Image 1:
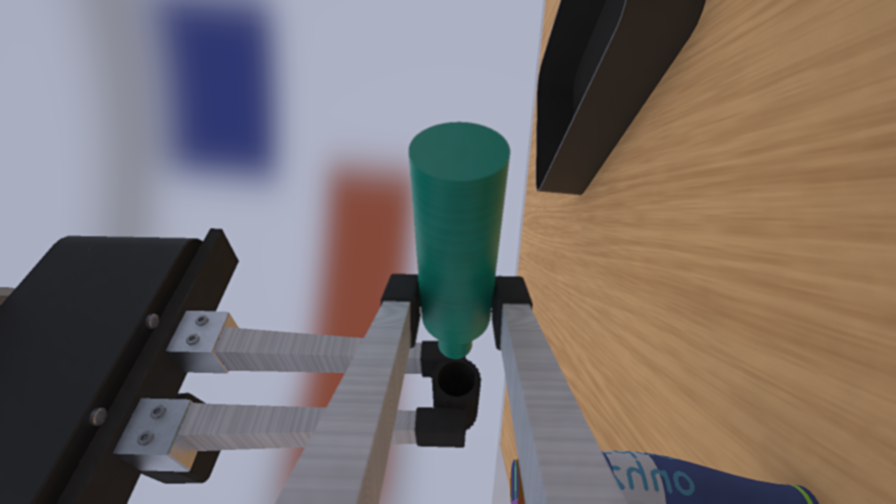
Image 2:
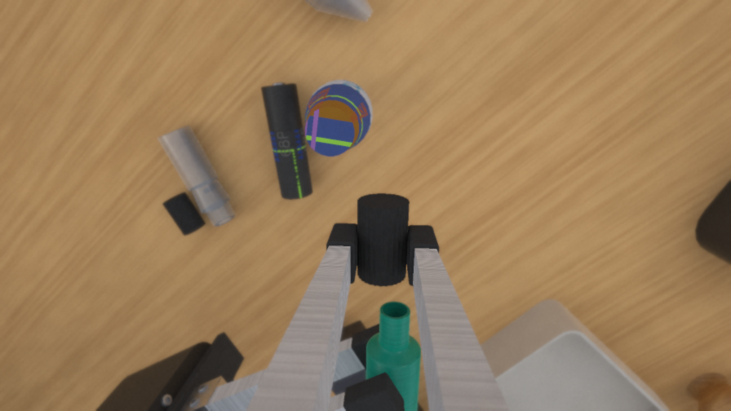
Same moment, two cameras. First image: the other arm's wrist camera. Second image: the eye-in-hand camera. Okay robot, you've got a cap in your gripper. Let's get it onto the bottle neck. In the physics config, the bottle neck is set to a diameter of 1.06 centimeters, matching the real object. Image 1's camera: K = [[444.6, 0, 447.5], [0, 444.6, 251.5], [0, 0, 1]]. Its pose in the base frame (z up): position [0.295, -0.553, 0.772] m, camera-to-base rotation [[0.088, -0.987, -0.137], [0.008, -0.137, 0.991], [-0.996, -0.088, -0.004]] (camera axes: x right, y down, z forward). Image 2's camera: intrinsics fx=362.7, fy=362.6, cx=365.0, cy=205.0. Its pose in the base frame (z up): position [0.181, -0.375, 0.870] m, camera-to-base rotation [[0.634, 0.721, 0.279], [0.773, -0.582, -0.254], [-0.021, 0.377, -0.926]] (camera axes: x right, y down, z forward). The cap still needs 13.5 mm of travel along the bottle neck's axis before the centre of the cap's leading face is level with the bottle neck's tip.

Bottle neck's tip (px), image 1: (455, 343)

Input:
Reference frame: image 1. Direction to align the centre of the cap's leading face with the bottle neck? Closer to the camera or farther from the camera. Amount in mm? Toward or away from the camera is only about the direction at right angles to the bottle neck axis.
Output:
Farther, 5 mm

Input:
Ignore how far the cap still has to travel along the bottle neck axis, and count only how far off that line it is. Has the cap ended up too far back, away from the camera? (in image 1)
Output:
No
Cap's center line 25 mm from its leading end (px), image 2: (383, 203)
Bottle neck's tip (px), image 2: (395, 309)

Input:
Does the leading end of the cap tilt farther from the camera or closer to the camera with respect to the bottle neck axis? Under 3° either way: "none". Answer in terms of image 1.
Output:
none
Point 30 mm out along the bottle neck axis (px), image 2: (398, 229)
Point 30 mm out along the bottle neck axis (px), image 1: (454, 387)
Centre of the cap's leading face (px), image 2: (381, 273)

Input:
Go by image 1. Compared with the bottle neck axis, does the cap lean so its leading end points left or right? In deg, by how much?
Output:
0°

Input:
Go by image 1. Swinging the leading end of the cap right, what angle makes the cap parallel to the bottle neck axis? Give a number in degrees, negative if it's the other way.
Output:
0
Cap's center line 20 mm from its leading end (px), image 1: (455, 404)
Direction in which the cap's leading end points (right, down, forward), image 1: [0.00, -0.68, -0.74]
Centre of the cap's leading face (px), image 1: (456, 378)
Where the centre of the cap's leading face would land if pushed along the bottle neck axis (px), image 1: (457, 358)
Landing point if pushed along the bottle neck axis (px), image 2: (380, 308)

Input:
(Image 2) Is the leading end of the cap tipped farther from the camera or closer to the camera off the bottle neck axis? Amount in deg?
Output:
0°

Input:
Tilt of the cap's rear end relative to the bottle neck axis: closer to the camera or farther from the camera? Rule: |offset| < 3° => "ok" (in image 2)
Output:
ok
